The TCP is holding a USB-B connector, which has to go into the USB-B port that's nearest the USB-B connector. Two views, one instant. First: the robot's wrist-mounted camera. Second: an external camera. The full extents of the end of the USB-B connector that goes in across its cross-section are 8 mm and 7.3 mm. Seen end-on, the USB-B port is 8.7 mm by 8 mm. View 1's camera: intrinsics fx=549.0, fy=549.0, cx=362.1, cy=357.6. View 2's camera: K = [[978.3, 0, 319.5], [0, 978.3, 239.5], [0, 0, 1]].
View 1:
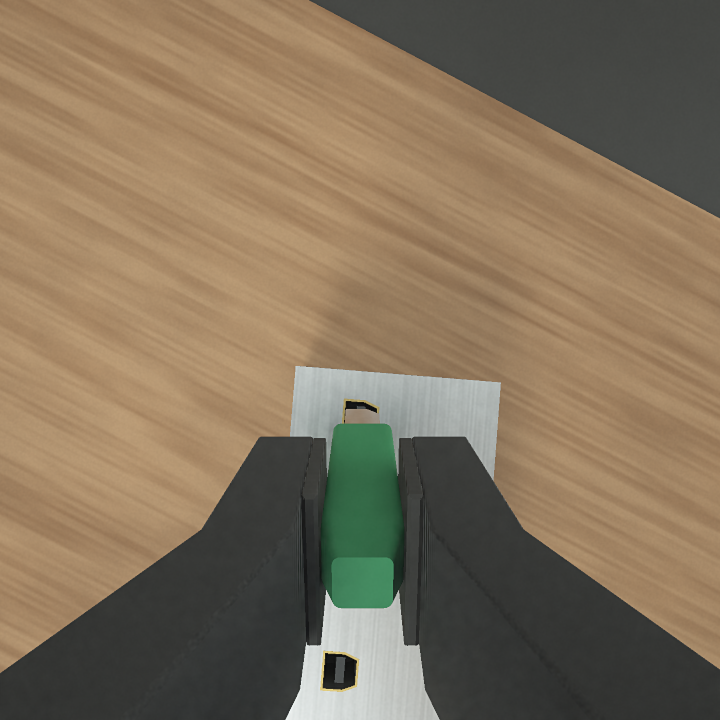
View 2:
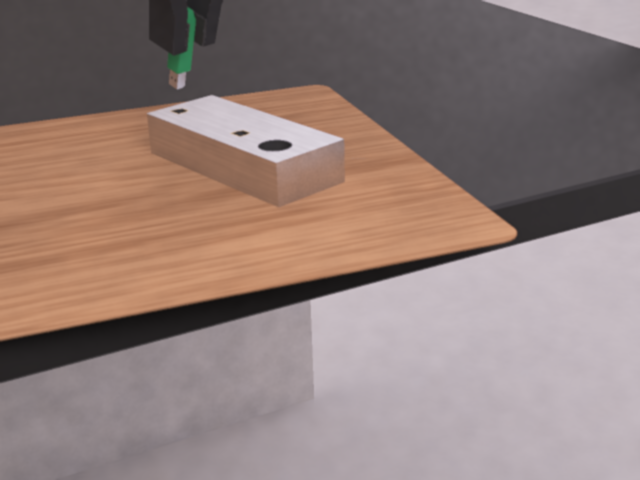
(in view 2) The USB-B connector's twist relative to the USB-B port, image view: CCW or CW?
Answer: CCW

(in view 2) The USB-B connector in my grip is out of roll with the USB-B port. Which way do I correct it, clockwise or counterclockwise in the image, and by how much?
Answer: Clockwise, by 5°.

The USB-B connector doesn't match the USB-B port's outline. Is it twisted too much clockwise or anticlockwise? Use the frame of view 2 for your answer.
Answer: anticlockwise

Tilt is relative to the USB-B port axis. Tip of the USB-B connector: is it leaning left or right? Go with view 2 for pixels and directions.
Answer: Left.

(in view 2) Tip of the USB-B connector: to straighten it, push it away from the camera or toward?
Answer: Toward

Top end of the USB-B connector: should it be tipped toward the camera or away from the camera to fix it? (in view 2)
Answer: away
